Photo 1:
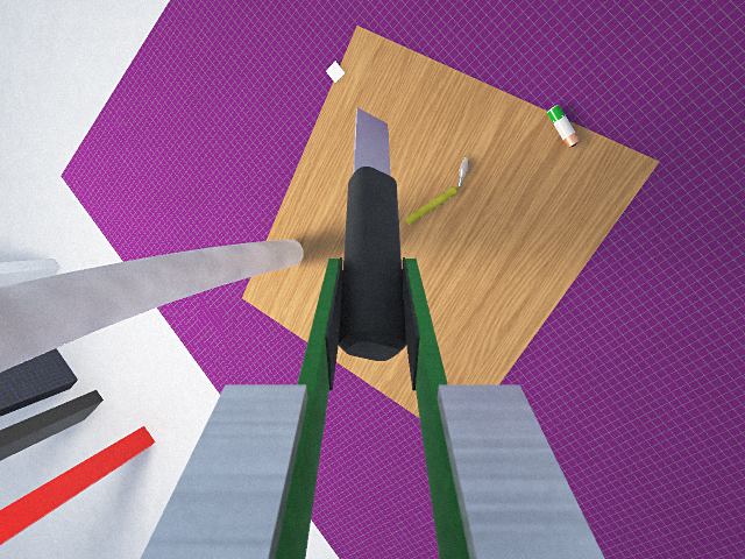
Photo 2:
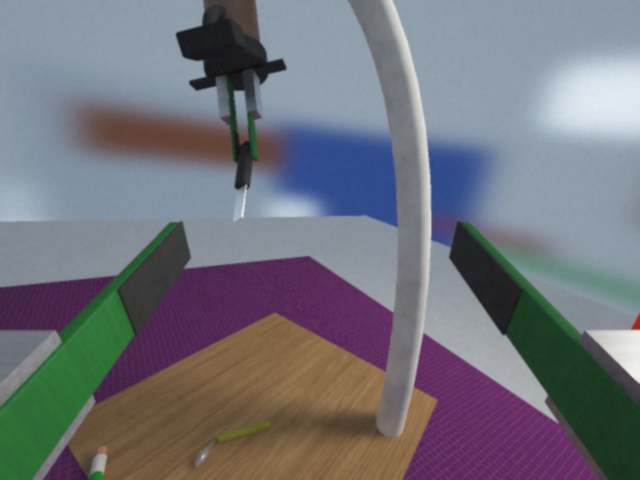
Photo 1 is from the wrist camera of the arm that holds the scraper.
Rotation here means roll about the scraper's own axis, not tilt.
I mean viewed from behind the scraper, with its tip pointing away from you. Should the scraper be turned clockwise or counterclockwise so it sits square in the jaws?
Counterclockwise
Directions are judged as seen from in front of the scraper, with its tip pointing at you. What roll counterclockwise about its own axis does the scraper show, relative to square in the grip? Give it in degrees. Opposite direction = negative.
30
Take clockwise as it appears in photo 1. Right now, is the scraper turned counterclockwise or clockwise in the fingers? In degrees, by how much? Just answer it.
Clockwise, 30°
